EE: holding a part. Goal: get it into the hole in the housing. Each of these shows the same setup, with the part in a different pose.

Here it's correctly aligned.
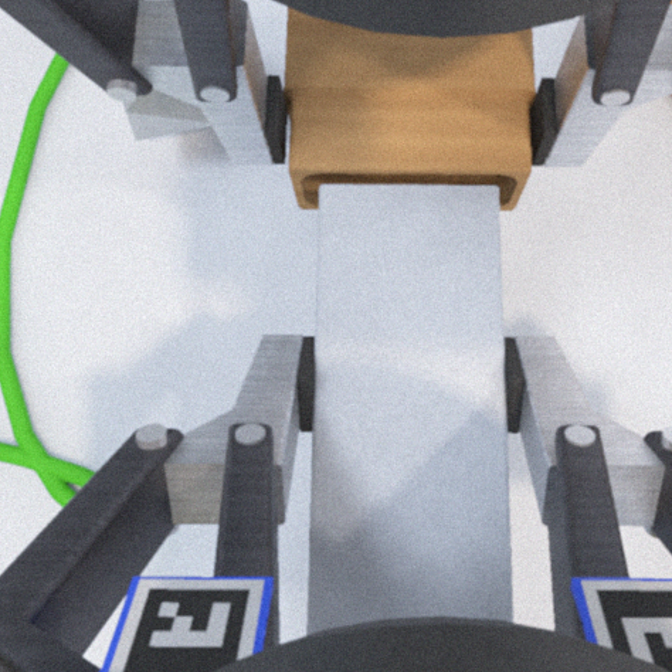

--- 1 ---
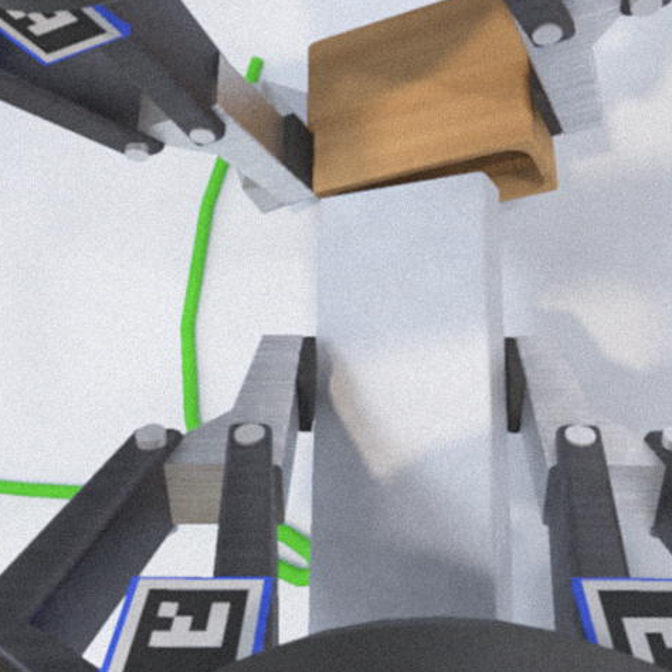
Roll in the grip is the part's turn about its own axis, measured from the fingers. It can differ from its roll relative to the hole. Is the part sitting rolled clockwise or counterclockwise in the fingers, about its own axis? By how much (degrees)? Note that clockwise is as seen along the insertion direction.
25 degrees counterclockwise

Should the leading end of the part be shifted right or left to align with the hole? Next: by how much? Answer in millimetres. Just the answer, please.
6 mm right

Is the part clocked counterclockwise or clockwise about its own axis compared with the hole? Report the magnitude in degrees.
1 degree counterclockwise

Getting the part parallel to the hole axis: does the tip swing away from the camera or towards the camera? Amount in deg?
7 degrees away

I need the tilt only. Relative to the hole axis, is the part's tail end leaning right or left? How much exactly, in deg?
2 degrees left

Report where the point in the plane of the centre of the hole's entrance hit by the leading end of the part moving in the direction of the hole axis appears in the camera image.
(407, 186)

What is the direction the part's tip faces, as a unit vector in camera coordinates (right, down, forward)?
[0.00, -0.96, 0.27]

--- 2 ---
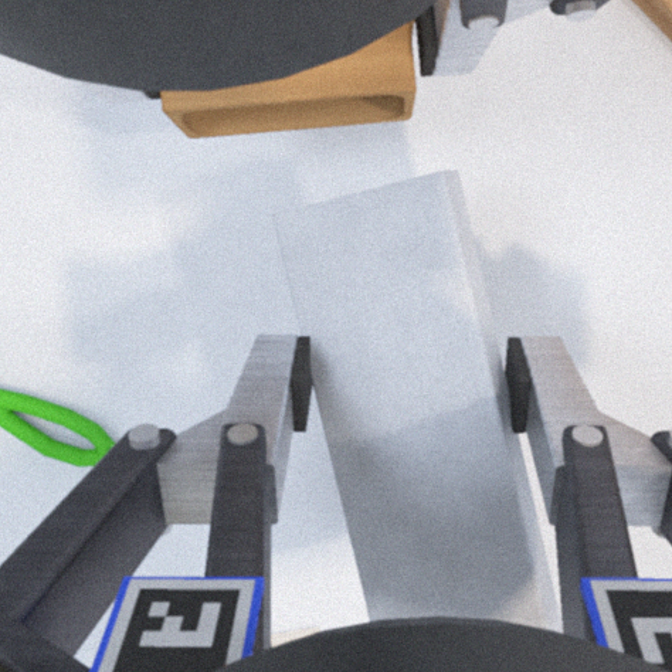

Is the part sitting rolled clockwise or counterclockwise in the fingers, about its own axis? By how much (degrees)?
22 degrees counterclockwise

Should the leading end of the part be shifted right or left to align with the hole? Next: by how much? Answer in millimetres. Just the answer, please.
12 mm left

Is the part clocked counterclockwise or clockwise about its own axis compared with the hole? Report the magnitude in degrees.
23 degrees counterclockwise

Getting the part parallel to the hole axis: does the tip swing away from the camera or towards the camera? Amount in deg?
6 degrees away

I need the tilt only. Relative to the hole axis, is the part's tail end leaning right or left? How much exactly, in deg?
8 degrees right

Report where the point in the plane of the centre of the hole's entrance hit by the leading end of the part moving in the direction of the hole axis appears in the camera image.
(356, 105)

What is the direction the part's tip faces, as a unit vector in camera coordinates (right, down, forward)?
[-0.23, -0.97, -0.05]

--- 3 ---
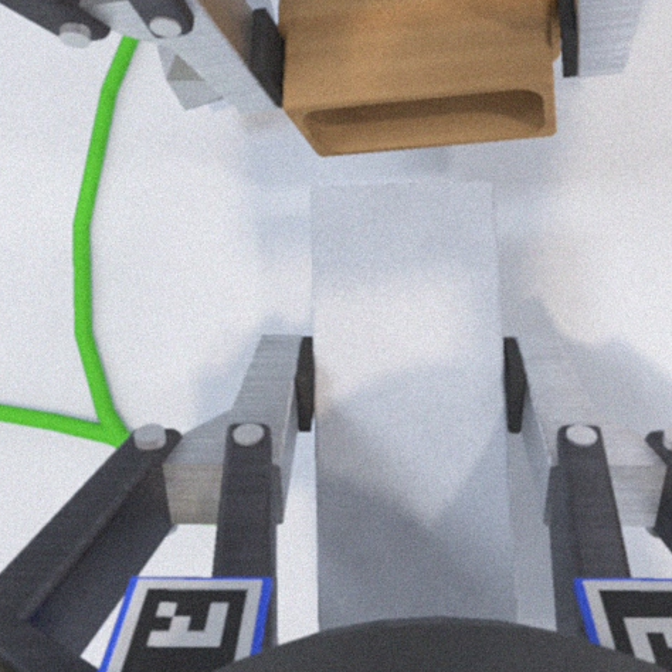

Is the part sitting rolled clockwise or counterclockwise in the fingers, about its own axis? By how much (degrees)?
2 degrees counterclockwise

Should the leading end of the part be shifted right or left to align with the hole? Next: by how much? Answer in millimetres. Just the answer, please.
4 mm right

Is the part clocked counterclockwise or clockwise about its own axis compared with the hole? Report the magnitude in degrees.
11 degrees clockwise

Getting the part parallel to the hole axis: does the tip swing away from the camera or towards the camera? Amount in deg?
6 degrees away

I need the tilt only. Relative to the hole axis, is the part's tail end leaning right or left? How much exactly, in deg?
2 degrees right

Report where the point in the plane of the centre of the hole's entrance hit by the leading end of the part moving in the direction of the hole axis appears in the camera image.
(402, 159)

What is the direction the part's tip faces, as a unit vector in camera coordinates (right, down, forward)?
[-0.03, -0.99, 0.16]

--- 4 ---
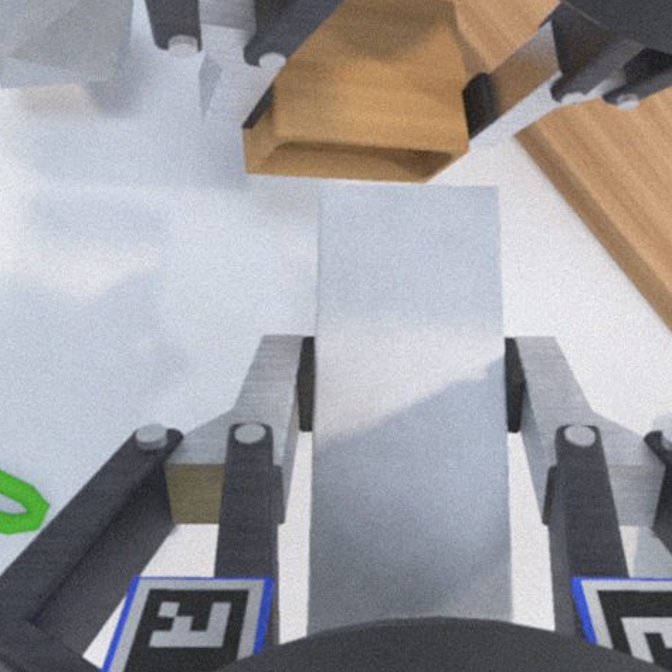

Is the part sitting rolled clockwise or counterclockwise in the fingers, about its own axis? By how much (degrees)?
0 degrees

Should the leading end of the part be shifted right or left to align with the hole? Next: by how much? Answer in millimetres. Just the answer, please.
10 mm left

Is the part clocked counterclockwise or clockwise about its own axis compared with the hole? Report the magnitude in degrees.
26 degrees counterclockwise

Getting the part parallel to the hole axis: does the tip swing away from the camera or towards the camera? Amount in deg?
4 degrees towards

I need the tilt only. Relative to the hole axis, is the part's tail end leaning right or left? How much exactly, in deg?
7 degrees left

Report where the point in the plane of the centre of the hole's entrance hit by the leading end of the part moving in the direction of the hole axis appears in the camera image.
(400, 130)

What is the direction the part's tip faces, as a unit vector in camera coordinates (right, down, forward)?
[0.00, -0.96, 0.27]

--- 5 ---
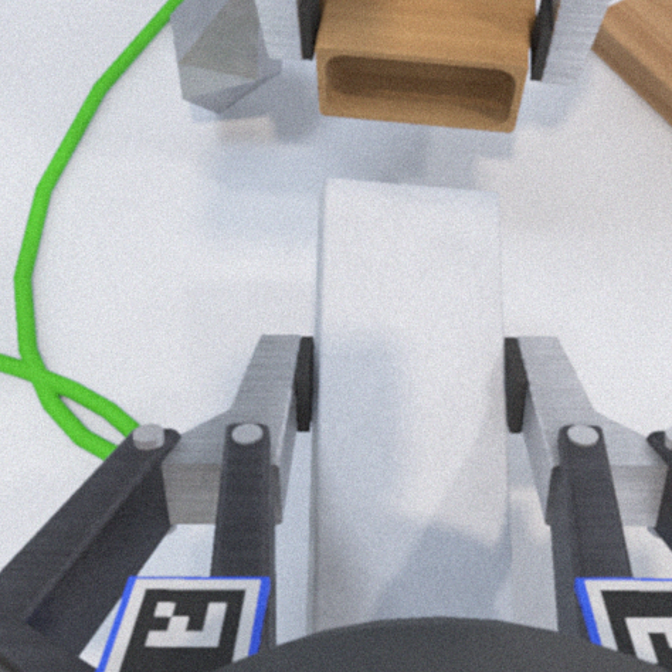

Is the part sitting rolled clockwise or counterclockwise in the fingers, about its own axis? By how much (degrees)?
12 degrees clockwise

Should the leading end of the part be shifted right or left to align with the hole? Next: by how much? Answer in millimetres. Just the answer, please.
0 mm

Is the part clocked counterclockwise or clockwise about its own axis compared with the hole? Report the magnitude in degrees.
12 degrees clockwise

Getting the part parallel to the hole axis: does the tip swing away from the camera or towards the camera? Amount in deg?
15 degrees away

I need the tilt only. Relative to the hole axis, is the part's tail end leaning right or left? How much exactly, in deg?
6 degrees right

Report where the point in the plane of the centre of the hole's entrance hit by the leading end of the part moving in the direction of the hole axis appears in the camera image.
(421, 79)

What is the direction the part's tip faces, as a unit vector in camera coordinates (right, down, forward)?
[0.00, -0.96, 0.27]

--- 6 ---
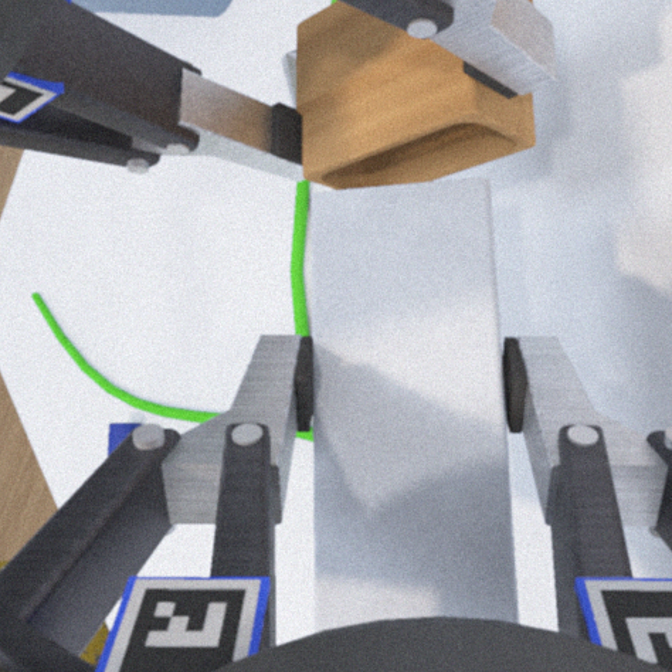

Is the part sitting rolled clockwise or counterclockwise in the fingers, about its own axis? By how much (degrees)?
10 degrees counterclockwise

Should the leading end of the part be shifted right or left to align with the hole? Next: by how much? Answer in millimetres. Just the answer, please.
3 mm right

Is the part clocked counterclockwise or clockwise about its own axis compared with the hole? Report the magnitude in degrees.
32 degrees clockwise

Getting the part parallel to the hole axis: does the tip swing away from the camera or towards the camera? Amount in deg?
0 degrees

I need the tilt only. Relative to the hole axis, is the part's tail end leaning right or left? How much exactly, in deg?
0 degrees

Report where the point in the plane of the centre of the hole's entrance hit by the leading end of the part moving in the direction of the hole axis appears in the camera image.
(401, 156)

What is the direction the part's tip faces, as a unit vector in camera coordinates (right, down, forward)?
[-0.03, -0.97, 0.25]

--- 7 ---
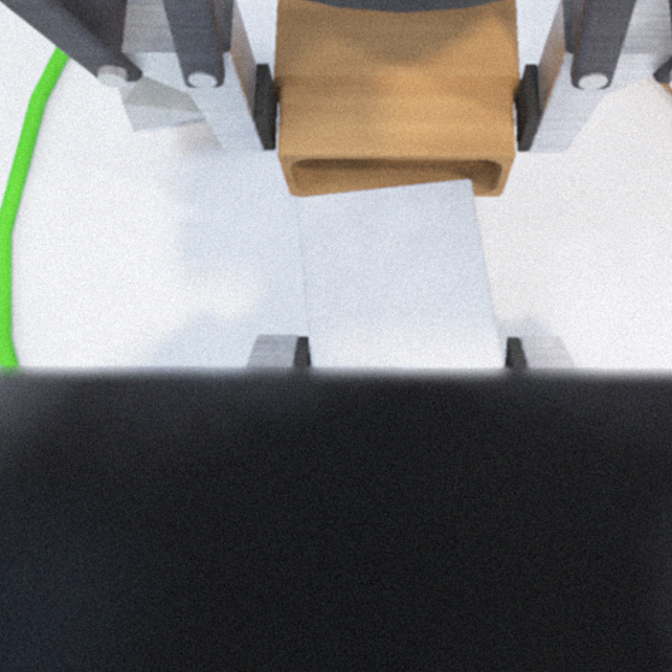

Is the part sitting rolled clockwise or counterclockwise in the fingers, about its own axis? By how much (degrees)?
0 degrees

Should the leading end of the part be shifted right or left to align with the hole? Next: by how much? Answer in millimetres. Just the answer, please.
3 mm right

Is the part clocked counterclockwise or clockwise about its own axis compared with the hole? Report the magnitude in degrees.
1 degree clockwise

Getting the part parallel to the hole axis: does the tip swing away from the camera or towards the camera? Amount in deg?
4 degrees towards

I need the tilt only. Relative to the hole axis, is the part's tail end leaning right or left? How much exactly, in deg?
7 degrees right

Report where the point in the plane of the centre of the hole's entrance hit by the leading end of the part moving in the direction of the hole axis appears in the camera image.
(384, 177)

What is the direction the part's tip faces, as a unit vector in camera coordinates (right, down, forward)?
[-0.13, -0.93, 0.34]
